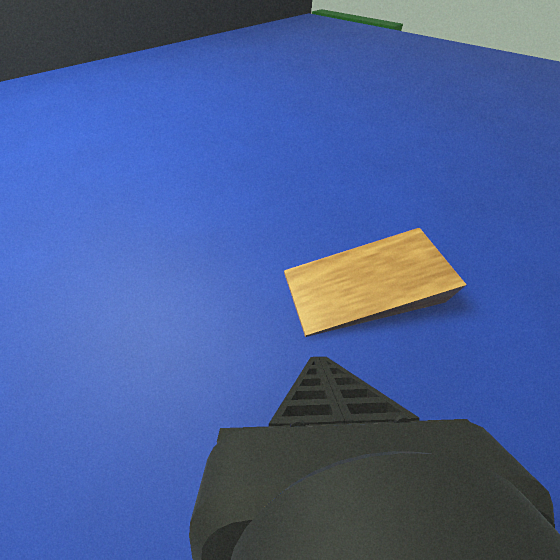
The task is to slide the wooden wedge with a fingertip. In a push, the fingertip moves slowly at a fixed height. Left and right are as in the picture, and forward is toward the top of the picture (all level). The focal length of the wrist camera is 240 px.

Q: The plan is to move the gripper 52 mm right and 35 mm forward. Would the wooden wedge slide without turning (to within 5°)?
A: Yes
